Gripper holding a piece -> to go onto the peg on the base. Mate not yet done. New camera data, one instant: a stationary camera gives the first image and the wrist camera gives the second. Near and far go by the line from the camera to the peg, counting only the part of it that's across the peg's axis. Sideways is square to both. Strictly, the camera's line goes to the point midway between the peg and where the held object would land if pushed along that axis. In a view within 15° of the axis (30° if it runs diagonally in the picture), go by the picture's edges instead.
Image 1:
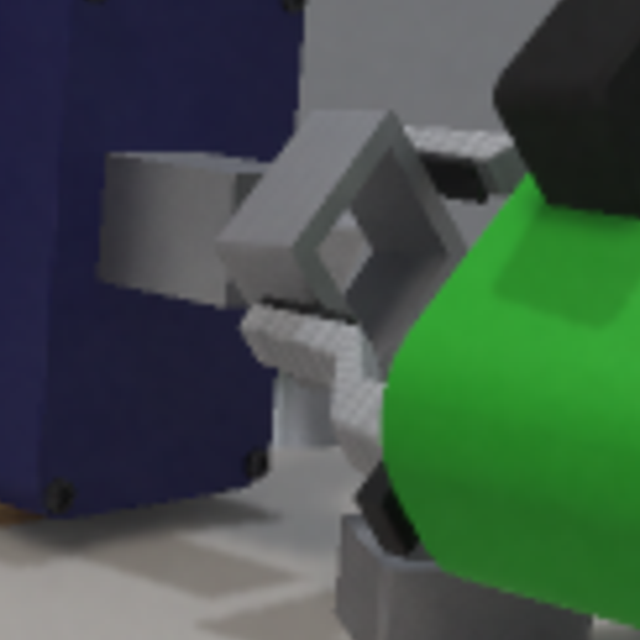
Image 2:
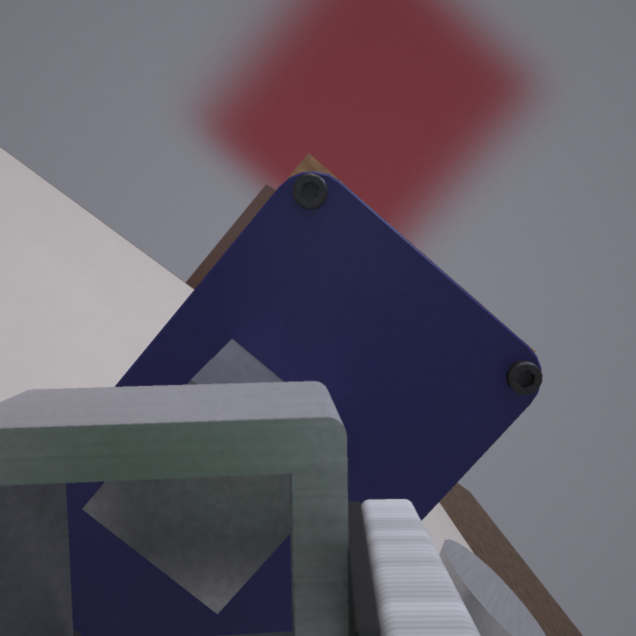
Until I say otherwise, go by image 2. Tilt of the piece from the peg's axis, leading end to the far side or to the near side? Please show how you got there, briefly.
Leading end at (181, 533)
10 mm back along its center line: (164, 575)
If it were straight, that would be at (157, 580)
The difference has a component of 7.4 px to the near side
At about 8.4 px/mm, that's 7.4 / 8.4 = 0.9 mm
Its back end leans asin(0.9 / 10) = 5° that way, so its leading end points to the far side
=> far side
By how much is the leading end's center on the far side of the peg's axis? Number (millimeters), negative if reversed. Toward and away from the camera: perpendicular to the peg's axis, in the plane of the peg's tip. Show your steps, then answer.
Image 2: leading end at (181, 533), peg at (204, 500)
Image 1: leading end at (307, 249), peg at (275, 238)
Let g be the gap along the axis, d the offset away from image 2's camera, and s the offset to the right in image 2
s ≈ -0.9 mm
In image 2 it looks 4.8 mm out along the axis: 0.47 g + 0.88 d + 0.01 s = 4.8
In image 1 it looks 6.4 mm out along the axis: 0.75 g + 0.27 d + 0.61 s = 6.4
Solving: g = 9.0 mm, d = 0.6 mm
=> 0.6
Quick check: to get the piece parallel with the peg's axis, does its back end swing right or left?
left
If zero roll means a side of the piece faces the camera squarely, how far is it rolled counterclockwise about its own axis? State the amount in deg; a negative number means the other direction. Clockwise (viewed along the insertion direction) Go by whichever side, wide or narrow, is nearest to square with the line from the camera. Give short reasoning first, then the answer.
Across its leading end, its midline runs from (25, 540) to (330, 526)
Square to the camera, that would run from (34, 483) to (320, 580)
So it's rolled about 22° counterclockwise
=> 22
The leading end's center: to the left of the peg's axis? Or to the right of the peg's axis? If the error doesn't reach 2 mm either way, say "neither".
neither
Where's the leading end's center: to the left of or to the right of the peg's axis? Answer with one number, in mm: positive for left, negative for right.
0.9
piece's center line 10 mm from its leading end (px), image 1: (348, 251)
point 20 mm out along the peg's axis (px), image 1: (354, 252)
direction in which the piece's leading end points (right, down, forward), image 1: [-0.79, -0.02, 0.62]
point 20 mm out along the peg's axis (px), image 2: (165, 584)
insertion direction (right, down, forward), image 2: [0.01, -0.13, 0.99]
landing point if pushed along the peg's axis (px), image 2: (197, 500)
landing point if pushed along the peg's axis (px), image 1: (272, 242)
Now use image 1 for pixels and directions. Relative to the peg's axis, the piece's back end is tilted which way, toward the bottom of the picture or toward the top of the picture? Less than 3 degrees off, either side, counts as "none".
up
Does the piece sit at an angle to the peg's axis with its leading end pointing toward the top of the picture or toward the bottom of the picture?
down
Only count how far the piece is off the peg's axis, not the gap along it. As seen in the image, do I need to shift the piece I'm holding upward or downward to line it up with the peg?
upward
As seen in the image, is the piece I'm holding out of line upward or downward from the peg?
downward
